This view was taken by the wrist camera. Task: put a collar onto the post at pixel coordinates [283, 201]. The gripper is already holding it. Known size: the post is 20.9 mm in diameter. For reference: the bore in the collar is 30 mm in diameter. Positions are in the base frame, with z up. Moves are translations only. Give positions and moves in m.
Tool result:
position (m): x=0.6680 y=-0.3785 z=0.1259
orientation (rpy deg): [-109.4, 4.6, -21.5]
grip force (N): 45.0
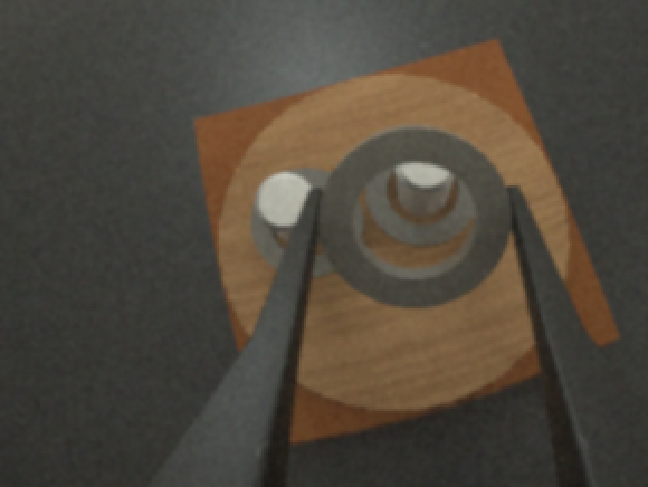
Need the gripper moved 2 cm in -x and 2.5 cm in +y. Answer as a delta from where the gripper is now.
x=-0.0200 y=0.0250 z=0.0000
